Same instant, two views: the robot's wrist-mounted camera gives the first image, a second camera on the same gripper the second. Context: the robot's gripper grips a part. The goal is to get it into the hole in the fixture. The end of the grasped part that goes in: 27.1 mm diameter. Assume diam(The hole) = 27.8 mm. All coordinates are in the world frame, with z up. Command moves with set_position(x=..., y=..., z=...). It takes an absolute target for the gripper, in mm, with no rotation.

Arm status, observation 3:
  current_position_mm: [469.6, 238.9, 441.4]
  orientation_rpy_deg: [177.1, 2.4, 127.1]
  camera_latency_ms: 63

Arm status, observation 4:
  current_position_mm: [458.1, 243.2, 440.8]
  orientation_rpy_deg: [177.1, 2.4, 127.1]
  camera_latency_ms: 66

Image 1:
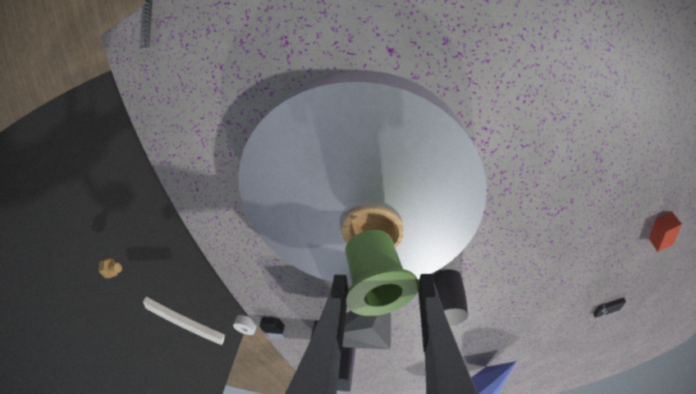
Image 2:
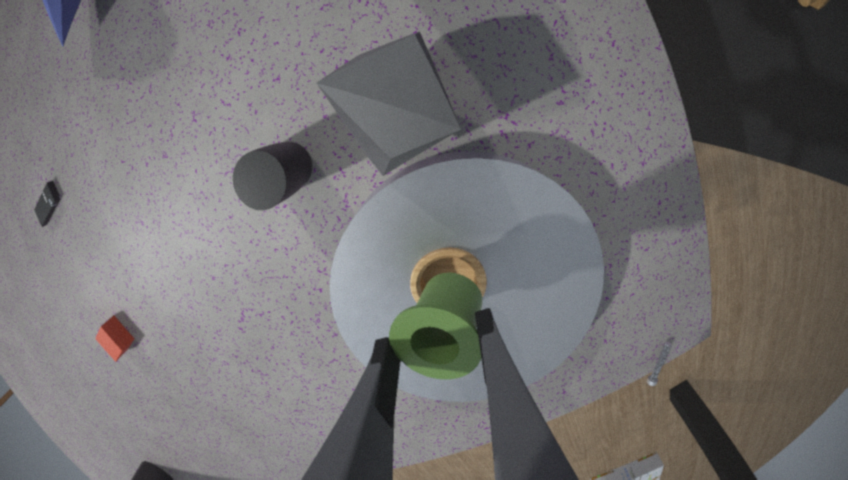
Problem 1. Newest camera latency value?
66 ms
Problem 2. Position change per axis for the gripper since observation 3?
[-11.5, 4.3, -0.6]
